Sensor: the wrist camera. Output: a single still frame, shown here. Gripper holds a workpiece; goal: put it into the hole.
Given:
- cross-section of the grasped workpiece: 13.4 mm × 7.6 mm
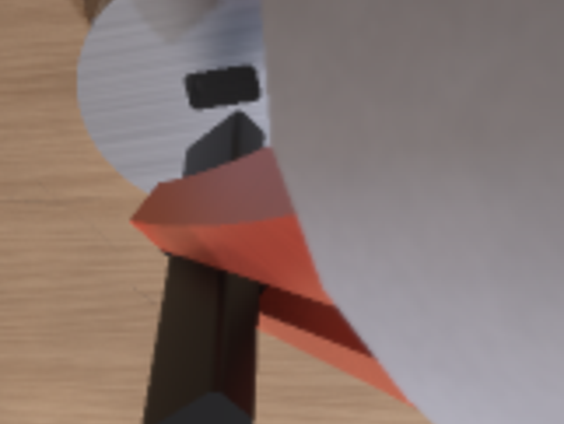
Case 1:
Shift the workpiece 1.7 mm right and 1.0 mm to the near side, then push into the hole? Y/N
No. That move goes the wrong way. Turn the workpiece 32° clockwise, as seen from its rear end. Shift the workpiece 1.7 mm left and 1.0 mm to the near side. Then guide it straight in.

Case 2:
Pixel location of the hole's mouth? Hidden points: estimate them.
(222, 87)

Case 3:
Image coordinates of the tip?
(225, 144)

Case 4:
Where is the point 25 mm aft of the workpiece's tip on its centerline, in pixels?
(216, 228)

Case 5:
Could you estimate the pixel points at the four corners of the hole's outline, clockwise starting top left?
(182, 74), (255, 63), (262, 100), (191, 111)

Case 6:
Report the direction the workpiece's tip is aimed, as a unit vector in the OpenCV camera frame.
[0.12, -0.55, 0.82]

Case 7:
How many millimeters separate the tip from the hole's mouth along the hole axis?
18.0 mm

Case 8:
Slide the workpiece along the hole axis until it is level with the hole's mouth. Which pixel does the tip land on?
(231, 93)

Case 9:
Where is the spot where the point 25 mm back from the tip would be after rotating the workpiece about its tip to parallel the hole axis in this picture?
(215, 231)
